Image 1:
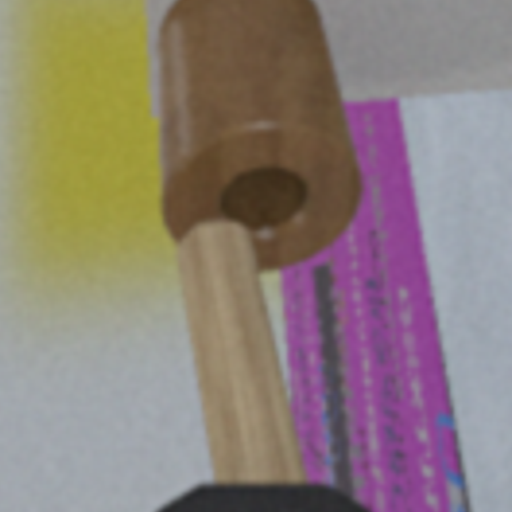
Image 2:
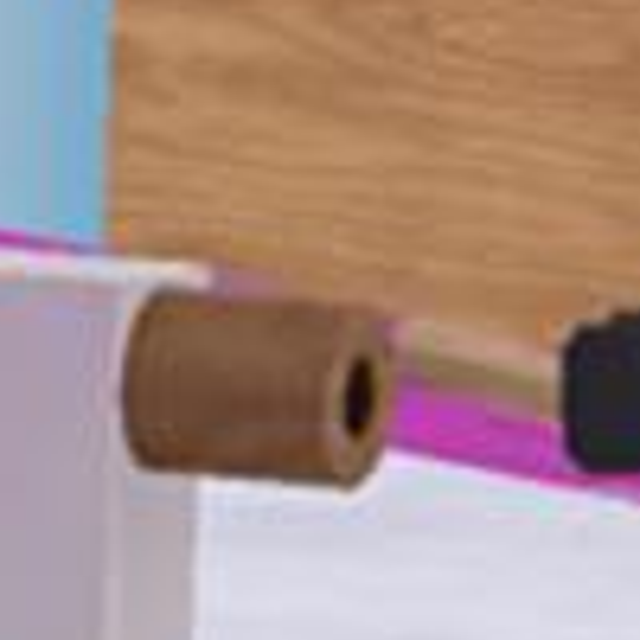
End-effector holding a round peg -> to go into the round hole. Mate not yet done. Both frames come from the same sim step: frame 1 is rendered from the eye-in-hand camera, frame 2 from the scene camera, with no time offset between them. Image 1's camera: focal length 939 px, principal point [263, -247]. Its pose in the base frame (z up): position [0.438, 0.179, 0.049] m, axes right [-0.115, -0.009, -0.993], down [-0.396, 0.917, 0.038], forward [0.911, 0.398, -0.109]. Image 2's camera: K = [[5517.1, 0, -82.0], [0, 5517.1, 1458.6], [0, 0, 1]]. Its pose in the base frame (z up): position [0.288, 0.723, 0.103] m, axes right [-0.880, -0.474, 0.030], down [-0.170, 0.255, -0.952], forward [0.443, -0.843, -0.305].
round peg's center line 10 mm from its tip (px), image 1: [238, 367]
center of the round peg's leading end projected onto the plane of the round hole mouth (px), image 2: [368, 344]
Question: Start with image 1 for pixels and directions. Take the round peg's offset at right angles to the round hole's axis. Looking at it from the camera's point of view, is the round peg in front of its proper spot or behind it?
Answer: front
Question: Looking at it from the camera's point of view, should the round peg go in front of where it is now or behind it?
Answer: behind
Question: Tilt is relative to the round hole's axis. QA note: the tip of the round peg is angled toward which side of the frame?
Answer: Left
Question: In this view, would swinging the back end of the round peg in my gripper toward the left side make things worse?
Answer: No
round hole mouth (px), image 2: [361, 397]
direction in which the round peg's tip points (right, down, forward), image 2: [-0.77, -0.33, 0.54]
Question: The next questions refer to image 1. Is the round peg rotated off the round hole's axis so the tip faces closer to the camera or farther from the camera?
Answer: closer
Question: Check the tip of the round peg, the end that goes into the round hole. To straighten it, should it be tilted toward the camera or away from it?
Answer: Away from it
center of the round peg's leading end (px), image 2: [401, 347]
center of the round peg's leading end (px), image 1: [211, 235]
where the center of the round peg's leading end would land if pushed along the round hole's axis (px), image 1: [208, 200]
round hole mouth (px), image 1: [264, 203]
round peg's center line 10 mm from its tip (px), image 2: [491, 372]
